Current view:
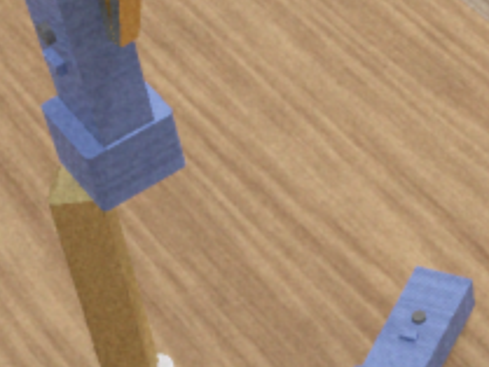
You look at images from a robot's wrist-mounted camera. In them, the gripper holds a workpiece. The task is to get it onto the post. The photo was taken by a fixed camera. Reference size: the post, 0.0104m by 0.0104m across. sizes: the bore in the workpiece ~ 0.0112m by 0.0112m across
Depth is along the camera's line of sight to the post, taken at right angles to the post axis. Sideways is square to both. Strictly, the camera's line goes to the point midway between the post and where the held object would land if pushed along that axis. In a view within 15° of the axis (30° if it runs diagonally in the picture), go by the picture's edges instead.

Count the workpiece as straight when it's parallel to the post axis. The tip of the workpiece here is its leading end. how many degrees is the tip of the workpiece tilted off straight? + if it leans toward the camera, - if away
-5°

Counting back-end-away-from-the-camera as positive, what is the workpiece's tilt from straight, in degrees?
-5 degrees

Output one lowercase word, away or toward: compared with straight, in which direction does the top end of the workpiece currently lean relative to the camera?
toward

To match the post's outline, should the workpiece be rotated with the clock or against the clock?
with

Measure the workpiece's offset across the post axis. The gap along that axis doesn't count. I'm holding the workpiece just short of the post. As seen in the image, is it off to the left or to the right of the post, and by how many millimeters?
To the right, 10 mm

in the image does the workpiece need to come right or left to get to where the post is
left

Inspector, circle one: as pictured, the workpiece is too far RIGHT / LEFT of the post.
Right
